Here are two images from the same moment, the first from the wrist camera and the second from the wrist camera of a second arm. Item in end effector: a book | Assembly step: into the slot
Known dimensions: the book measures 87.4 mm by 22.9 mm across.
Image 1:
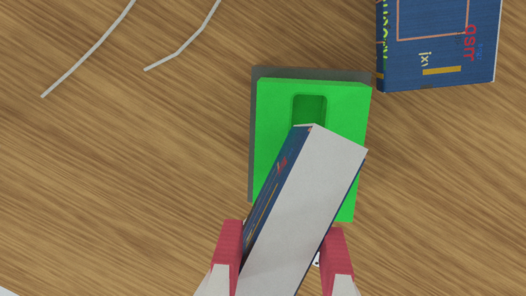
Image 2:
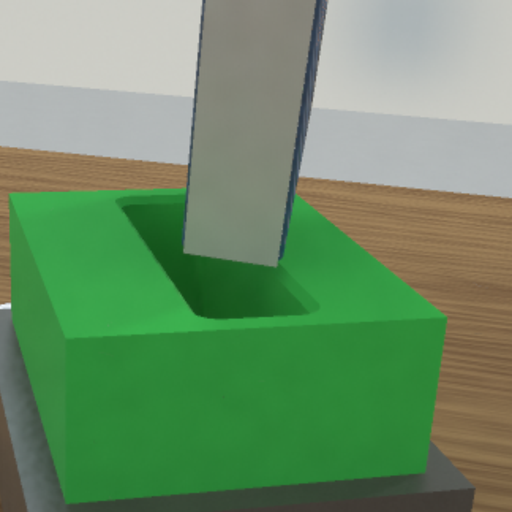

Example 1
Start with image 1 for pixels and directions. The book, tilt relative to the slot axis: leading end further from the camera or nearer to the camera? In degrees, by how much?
13 deg further
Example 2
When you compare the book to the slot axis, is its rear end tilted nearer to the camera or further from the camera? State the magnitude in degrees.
13 deg nearer
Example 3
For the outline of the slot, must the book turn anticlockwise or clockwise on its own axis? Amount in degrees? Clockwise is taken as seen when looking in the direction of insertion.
23 deg anticlockwise
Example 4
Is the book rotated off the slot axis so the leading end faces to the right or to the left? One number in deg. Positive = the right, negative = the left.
-3
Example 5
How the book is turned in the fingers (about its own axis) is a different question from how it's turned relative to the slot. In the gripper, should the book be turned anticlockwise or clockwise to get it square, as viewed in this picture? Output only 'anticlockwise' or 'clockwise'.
anticlockwise
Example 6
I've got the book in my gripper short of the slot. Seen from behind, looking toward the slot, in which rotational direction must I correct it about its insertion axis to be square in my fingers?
Counter-clockwise
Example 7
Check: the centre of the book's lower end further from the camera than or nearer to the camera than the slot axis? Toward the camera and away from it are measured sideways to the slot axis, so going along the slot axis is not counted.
further
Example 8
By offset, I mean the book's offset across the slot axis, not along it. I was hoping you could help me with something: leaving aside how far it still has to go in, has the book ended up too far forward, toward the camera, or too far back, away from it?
back
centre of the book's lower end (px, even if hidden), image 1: (280, 186)
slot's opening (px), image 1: (305, 155)
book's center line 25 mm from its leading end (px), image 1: (280, 193)
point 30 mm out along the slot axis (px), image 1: (308, 170)
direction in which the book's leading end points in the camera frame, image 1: [0.03, -0.07, 1.00]
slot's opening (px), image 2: (204, 246)
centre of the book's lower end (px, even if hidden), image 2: (253, 170)
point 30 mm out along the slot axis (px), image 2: (211, 119)
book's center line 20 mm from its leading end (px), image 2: (262, 95)
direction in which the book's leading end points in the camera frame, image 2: [-0.06, 0.79, 0.61]
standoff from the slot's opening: 13.0 mm
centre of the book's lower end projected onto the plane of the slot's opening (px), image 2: (249, 220)
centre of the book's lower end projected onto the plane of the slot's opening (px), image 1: (280, 179)
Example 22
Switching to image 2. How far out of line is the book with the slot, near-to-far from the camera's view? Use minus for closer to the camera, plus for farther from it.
+24.3 mm
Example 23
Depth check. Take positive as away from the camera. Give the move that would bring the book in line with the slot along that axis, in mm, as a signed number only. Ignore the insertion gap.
-24.3
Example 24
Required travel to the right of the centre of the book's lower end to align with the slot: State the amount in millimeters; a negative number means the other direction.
-10.7
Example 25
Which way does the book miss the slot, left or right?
right
